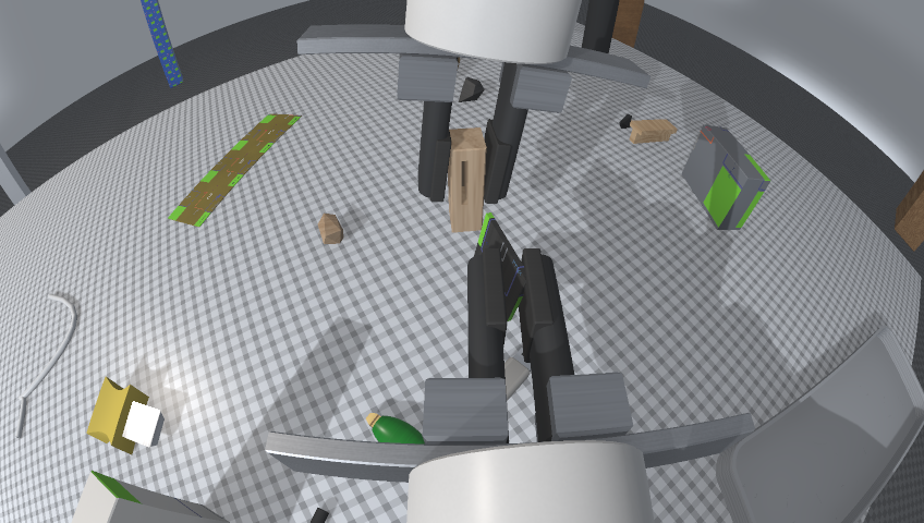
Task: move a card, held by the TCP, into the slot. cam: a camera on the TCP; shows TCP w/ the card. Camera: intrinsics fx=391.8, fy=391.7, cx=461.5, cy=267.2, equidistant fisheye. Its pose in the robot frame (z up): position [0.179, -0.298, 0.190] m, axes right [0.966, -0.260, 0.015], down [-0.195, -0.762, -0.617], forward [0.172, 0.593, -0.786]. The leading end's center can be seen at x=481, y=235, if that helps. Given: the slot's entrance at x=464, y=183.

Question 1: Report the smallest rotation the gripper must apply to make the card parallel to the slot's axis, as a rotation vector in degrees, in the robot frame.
[0, 0, -14]
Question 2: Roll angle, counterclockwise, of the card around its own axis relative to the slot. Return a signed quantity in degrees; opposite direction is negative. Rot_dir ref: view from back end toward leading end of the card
-11
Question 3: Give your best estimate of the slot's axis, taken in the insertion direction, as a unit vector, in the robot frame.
[0.14, 0.99, 0.01]
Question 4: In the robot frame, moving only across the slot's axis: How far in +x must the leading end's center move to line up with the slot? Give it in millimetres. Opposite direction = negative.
-2.8
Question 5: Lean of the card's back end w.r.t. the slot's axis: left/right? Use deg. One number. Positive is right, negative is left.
14
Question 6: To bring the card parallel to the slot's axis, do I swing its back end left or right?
left
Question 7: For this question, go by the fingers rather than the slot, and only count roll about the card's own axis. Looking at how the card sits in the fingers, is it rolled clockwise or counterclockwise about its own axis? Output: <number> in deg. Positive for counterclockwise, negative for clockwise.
-11
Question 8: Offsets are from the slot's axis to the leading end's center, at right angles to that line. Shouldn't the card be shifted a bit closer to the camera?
Yes
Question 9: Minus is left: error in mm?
2.6 mm
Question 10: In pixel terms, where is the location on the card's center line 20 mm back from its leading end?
x=503, y=275
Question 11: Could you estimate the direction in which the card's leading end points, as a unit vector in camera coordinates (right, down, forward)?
[-0.36, -0.74, 0.56]
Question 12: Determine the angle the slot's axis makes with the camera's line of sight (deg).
41
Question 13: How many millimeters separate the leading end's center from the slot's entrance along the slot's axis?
29.2 mm
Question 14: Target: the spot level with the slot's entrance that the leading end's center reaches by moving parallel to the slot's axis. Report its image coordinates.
x=471, y=186
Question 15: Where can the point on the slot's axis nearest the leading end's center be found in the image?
x=474, y=233
